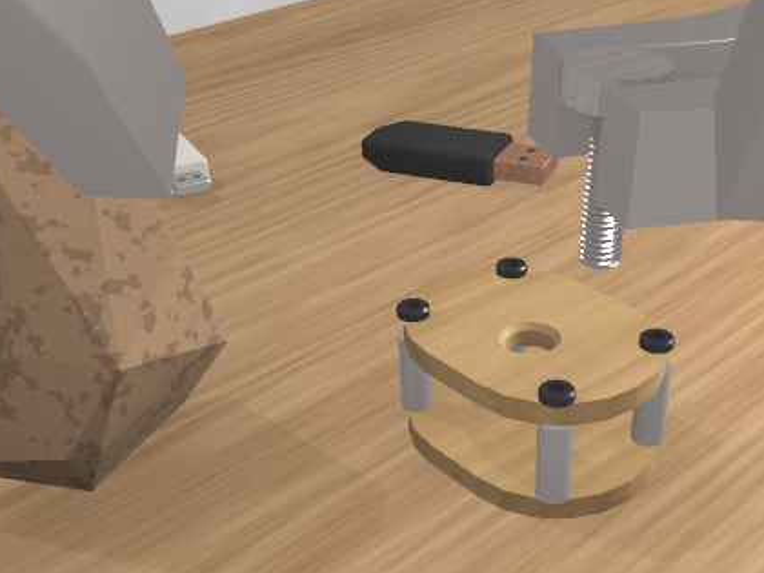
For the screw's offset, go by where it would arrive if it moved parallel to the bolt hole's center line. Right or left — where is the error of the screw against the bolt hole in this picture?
Right
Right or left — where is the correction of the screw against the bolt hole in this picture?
Left
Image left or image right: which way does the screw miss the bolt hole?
Image right
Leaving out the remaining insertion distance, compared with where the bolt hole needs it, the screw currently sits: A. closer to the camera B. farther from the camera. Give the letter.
B
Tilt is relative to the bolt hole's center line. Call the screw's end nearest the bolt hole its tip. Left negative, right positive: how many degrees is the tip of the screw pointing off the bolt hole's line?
-2°
